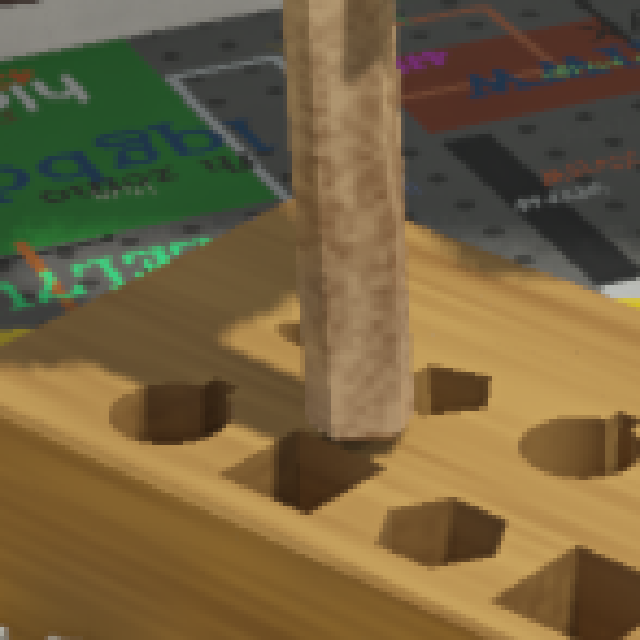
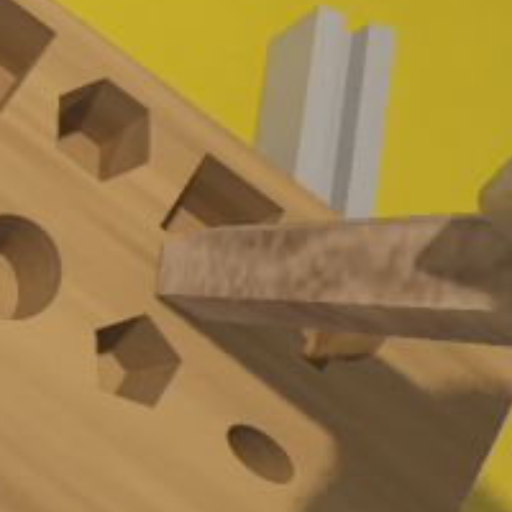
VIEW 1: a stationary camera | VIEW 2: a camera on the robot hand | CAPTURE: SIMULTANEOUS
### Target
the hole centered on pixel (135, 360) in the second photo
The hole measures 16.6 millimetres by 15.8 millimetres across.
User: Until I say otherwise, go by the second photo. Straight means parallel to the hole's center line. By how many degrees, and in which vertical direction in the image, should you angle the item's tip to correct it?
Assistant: 13° down

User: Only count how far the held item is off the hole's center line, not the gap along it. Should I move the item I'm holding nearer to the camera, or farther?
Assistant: I should move it nearer.

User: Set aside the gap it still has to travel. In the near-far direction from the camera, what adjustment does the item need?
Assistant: Move it nearer the camera.

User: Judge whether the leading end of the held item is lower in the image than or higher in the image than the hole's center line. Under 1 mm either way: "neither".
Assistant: higher

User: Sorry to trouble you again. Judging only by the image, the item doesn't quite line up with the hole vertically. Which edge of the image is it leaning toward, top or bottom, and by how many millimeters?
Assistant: Top, 11.7 mm

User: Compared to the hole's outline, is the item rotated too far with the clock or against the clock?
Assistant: with
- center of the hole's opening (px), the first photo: (443, 390)
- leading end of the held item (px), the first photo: (362, 428)
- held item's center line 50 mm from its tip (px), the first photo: (344, 105)
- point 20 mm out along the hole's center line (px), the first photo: (443, 275)
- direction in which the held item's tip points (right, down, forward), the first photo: [0.06, 0.96, 0.28]
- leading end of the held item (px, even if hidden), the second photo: (192, 271)
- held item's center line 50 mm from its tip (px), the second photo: (433, 273)
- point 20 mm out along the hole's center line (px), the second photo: (199, 344)
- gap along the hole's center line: 1.7 mm
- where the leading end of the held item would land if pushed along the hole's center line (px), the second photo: (187, 273)
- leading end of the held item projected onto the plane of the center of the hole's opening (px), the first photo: (362, 438)

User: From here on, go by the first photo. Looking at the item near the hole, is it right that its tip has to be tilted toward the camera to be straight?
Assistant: No

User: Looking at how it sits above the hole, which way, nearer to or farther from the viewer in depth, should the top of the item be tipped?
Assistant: Toward the viewer
